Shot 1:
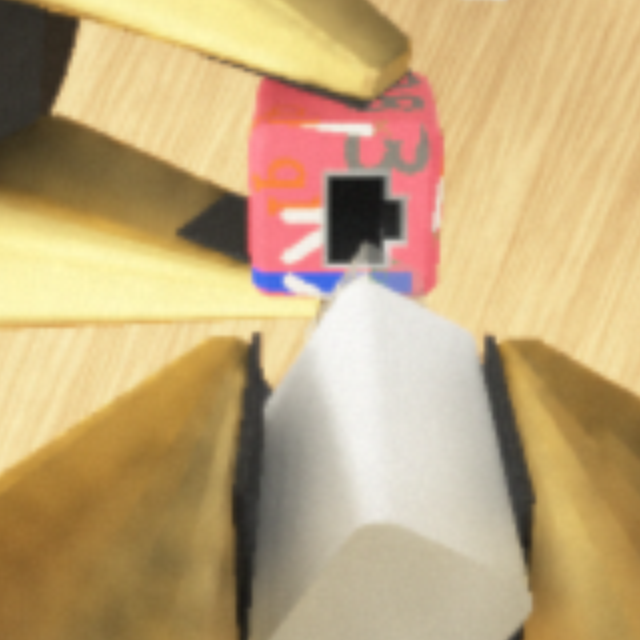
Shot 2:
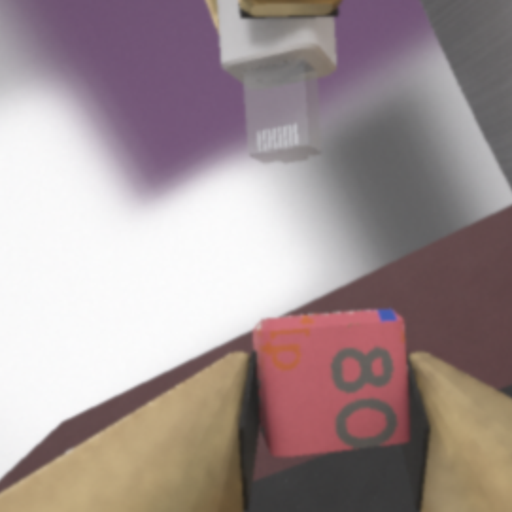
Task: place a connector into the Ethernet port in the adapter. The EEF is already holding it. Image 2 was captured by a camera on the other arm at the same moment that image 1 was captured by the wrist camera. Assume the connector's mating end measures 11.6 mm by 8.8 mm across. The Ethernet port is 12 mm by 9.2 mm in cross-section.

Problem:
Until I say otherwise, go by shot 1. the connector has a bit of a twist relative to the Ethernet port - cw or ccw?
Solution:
cw
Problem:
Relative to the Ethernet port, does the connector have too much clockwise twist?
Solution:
Yes.
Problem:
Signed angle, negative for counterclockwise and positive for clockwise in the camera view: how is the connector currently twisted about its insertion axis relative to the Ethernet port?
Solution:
31°
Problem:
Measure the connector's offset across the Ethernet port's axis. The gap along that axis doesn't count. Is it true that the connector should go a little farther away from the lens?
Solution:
Yes
